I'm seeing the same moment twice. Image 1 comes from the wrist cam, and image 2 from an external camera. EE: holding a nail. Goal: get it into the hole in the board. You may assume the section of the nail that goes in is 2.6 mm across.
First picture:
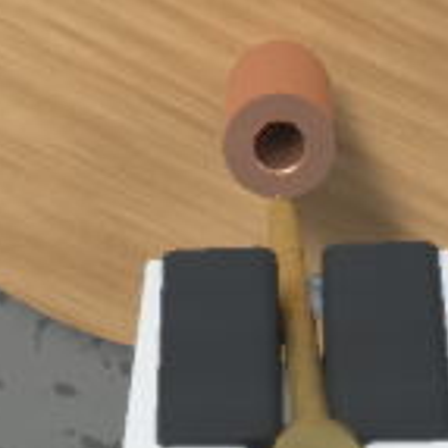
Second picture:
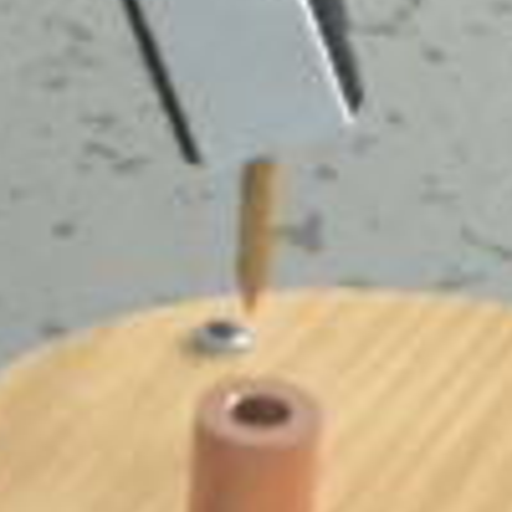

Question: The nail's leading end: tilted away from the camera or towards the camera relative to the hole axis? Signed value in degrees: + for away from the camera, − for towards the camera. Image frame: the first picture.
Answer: -1
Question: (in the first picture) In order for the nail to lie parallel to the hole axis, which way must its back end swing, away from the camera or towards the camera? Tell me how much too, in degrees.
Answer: towards, 1°
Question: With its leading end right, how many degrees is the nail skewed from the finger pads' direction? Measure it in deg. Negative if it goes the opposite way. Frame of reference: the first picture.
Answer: -3
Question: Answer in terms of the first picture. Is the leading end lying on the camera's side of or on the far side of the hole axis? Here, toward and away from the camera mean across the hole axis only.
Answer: far side
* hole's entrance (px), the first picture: (279, 146)
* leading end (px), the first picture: (279, 196)
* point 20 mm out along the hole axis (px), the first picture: (279, 230)
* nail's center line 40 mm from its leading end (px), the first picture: (312, 425)
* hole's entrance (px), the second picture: (259, 410)
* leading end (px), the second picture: (249, 313)
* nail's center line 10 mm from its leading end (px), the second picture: (256, 206)
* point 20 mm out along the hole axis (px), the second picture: (277, 190)
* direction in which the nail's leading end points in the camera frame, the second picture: [-0.05, 0.91, 0.41]
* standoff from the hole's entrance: 9 mm
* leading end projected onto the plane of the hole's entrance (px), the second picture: (241, 409)
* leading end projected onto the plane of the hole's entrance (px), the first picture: (278, 161)
